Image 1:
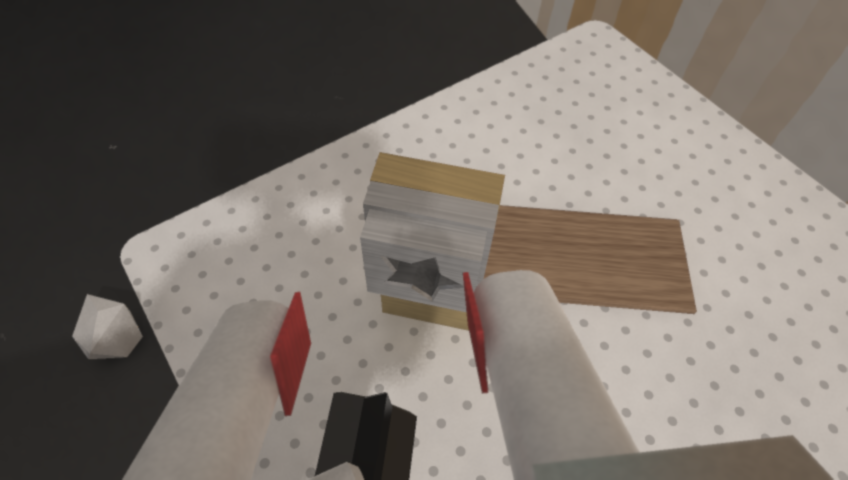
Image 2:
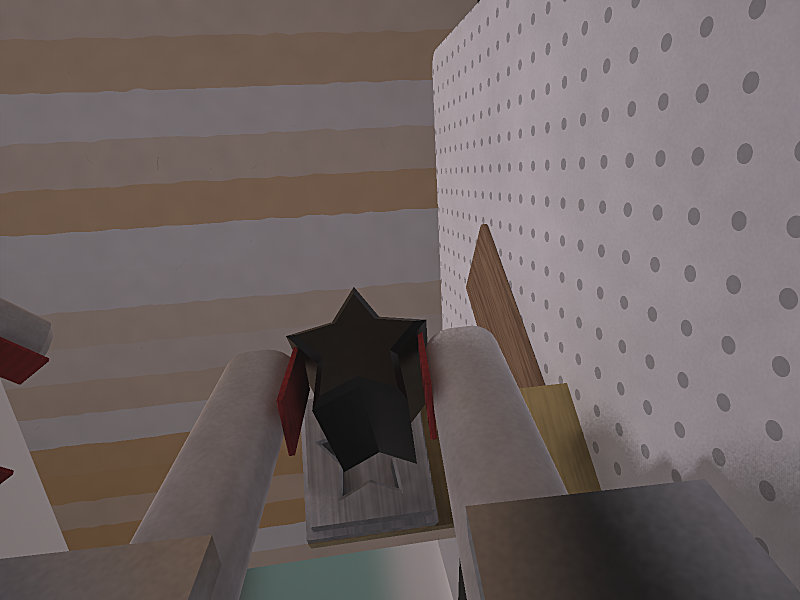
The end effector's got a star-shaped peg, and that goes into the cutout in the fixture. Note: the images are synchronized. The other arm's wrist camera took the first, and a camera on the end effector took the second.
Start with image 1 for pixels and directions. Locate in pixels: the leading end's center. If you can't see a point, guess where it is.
(372, 405)

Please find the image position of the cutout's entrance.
(419, 277)

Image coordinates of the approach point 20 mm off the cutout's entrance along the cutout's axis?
(404, 335)

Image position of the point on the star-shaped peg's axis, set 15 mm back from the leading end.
(362, 459)

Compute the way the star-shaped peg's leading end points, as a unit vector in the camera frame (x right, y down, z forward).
[0.11, -0.76, 0.65]

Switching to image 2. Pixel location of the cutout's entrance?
(366, 452)

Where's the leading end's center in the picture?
(377, 422)

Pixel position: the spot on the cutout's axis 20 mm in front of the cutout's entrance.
(368, 432)

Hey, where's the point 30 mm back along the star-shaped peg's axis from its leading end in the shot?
(359, 357)

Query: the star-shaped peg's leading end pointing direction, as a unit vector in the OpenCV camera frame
[0.08, 0.58, 0.81]

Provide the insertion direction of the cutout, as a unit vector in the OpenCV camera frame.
[-0.07, 0.51, 0.86]

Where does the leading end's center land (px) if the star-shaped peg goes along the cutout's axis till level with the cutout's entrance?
(372, 465)

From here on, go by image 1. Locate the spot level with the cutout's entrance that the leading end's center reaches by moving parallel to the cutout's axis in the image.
(406, 277)

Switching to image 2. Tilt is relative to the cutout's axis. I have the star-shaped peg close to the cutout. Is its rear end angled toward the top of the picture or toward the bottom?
Top

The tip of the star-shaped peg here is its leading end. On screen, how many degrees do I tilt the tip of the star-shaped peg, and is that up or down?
5°, up

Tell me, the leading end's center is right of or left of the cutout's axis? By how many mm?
right, 2 mm

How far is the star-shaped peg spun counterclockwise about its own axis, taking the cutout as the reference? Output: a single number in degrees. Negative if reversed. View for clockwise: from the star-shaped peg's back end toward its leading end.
-3

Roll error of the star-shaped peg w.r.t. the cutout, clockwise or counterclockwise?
clockwise

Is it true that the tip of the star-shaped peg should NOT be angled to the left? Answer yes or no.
no

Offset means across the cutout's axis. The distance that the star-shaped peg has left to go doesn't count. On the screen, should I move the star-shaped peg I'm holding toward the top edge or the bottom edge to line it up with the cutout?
top

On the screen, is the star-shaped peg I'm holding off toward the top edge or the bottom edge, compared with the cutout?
bottom
